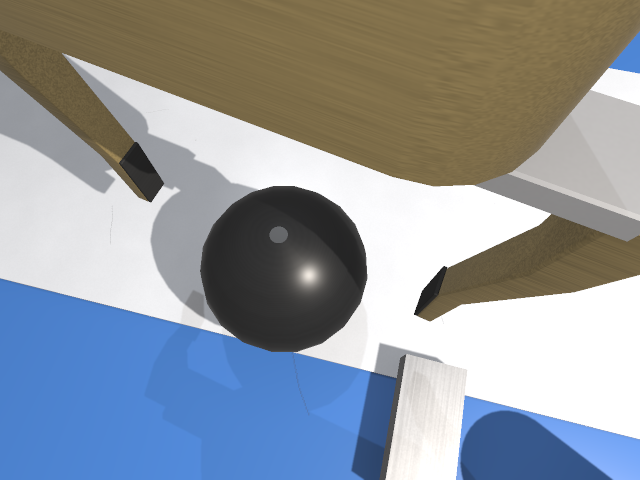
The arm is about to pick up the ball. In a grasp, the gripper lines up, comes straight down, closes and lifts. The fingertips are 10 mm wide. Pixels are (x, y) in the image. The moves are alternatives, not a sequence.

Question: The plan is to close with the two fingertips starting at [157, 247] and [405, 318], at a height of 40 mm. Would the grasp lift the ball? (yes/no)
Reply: yes

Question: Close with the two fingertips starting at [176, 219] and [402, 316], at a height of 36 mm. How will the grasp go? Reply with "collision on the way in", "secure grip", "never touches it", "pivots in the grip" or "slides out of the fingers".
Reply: secure grip

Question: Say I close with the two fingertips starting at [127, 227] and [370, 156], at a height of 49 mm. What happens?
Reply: It slips out as the fingers close.
